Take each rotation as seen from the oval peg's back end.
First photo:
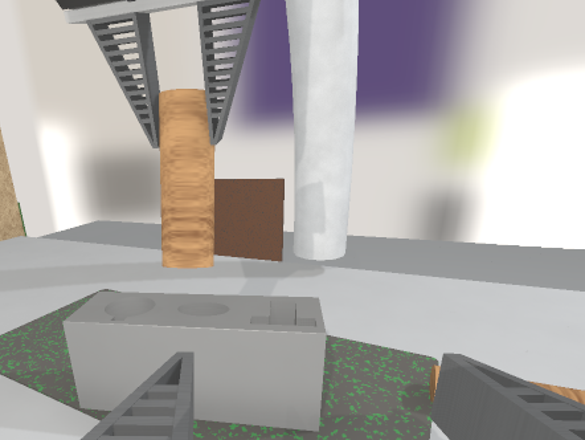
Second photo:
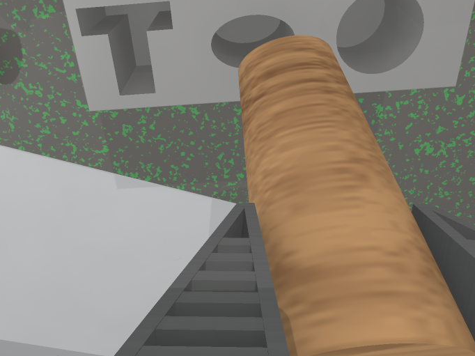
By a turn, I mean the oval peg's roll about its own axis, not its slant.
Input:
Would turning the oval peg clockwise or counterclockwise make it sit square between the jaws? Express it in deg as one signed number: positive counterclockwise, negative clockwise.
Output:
-16
